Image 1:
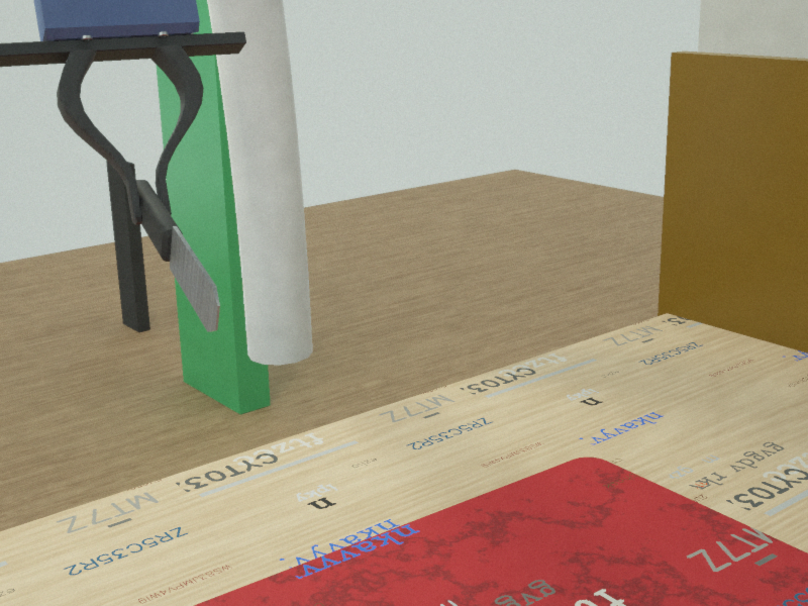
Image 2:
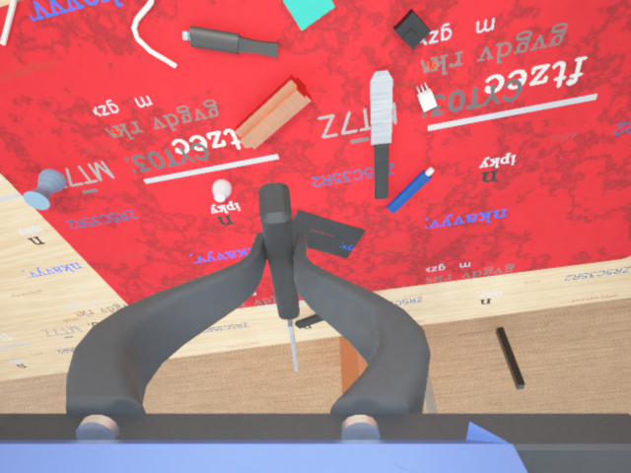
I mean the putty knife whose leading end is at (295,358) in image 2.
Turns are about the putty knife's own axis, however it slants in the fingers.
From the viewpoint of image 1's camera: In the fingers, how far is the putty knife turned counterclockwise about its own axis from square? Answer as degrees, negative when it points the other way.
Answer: -7
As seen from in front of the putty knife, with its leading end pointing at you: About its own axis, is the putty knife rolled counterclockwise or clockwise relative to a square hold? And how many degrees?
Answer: clockwise, 7°
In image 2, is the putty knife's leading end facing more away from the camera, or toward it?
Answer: away
